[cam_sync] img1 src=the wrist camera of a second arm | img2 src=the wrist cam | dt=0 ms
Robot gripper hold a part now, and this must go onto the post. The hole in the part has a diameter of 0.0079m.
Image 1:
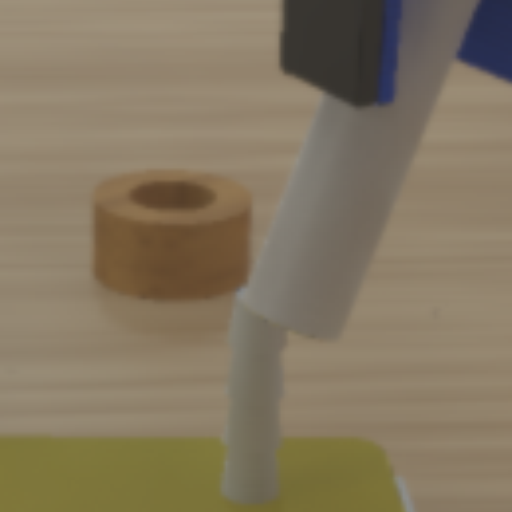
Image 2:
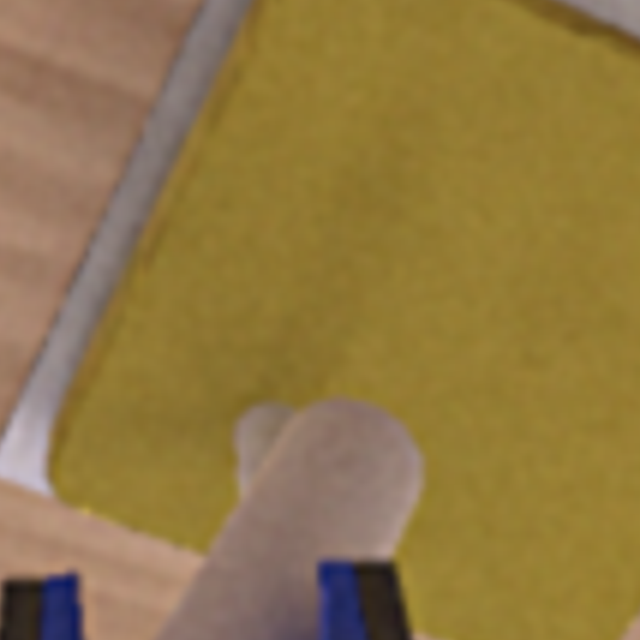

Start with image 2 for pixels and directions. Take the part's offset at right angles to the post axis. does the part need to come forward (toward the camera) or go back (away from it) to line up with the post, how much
back, 14 mm
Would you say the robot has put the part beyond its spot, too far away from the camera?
No
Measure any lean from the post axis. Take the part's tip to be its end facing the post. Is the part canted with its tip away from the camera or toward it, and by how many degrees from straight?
Tip away from the camera, 5°
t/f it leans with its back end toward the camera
true
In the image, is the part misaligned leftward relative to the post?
No
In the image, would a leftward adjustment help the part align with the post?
Yes
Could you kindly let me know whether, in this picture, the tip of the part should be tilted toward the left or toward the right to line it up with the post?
The tip should be tilted toward the left.
